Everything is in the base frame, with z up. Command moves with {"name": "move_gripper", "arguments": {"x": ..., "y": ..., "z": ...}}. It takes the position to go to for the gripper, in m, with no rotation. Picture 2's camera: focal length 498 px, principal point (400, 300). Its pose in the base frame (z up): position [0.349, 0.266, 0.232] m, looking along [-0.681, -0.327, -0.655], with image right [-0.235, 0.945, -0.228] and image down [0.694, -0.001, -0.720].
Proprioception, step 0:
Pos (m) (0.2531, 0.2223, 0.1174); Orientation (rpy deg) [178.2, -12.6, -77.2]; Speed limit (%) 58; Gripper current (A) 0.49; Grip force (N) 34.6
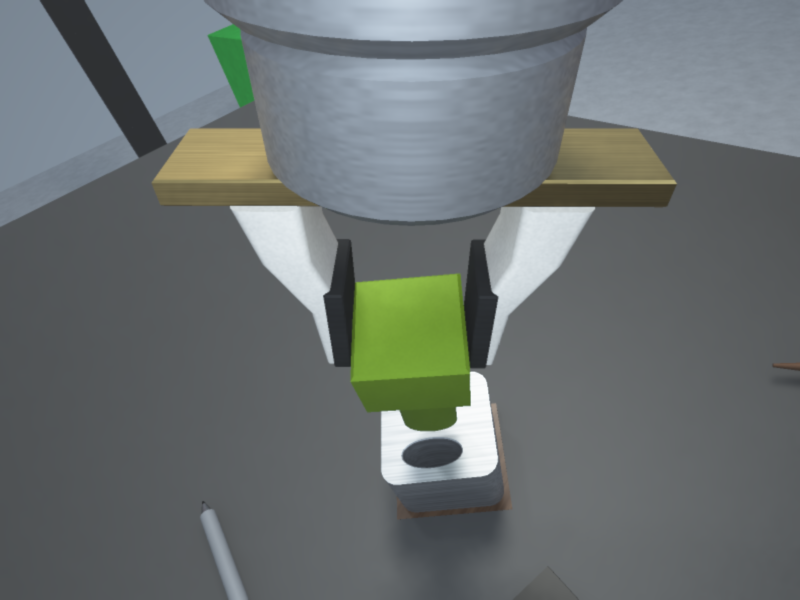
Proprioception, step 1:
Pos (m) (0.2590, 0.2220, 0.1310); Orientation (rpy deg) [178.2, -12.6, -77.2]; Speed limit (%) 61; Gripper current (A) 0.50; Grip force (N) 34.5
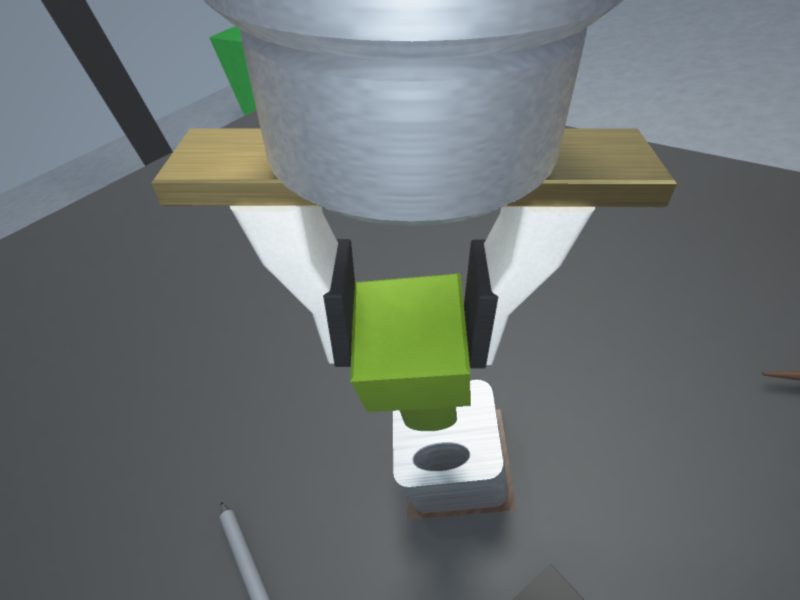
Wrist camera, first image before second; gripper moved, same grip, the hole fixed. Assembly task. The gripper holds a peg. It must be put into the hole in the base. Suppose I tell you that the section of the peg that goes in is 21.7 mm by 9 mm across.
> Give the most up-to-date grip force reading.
34.5 N
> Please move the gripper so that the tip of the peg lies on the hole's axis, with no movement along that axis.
{"name": "move_gripper", "arguments": {"x": 0.2644, "y": 0.2232, "z": 0.1302}}
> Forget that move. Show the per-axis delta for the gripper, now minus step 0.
(0.0059, -0.0003, 0.0136)
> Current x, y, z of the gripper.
(0.2590, 0.2220, 0.1310)
